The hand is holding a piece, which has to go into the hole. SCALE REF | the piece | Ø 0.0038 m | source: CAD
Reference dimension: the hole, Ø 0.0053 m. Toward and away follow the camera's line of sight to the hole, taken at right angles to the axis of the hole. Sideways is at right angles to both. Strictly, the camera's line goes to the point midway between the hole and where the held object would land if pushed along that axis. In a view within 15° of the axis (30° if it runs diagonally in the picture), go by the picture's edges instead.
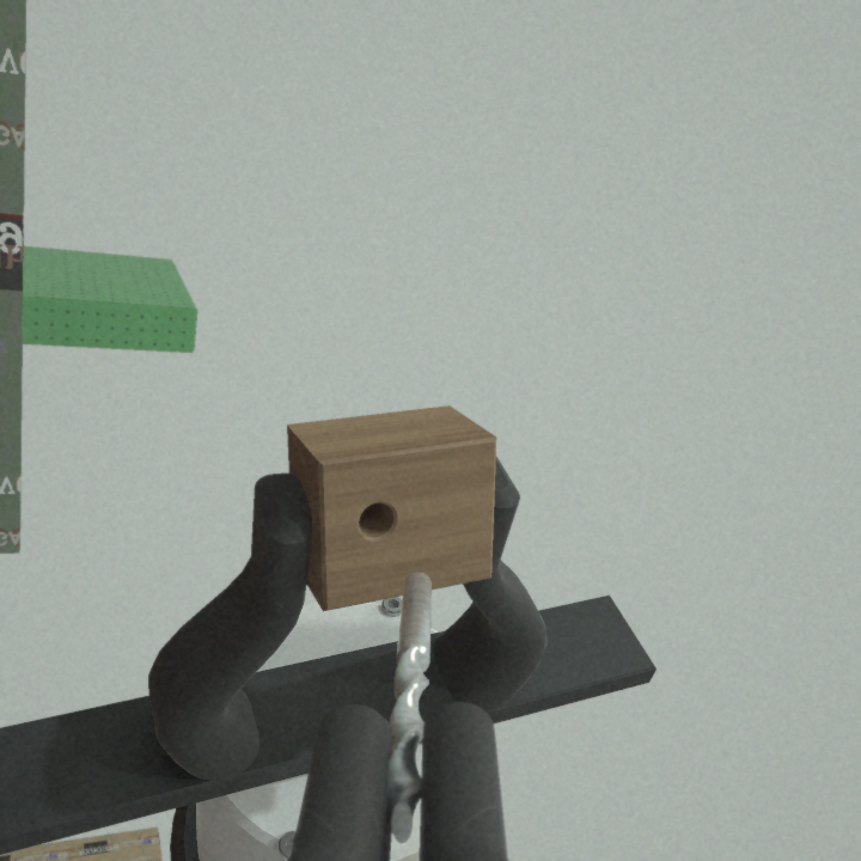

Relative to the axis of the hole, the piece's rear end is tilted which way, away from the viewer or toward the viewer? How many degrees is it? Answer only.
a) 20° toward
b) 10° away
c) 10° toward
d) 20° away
a
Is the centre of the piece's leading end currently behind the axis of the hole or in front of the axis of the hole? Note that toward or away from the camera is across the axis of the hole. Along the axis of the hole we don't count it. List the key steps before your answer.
Leading end at [418, 584], hole at [377, 521]
Gap along the axis ≈ 8.8 mm
Pushed straight in, it lands at [394, 556]
Its miss has a component of 38.1 px away from the viewer
Scale that way ≈ 5.93 px/mm
Offset = 38.1 / 5.93 = 6.4 mm
Answer: behind
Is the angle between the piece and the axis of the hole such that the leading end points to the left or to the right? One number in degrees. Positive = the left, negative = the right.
-15
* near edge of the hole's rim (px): [367, 509]
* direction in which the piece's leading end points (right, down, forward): [0.02, -0.20, 0.98]
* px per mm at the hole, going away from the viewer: 6.1
